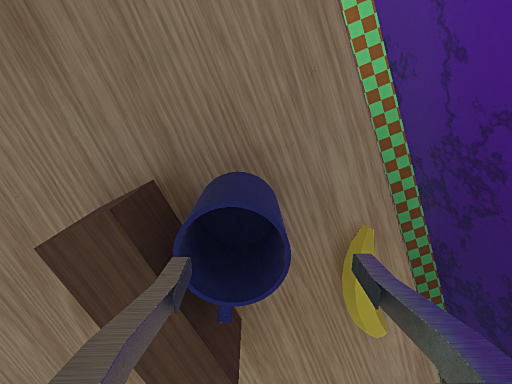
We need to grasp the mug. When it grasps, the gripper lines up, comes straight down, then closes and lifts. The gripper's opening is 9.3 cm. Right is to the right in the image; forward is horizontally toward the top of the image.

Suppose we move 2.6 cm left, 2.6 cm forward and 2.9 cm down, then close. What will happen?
It slips out as the fingers close.

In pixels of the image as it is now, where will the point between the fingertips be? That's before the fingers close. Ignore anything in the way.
(229, 204)
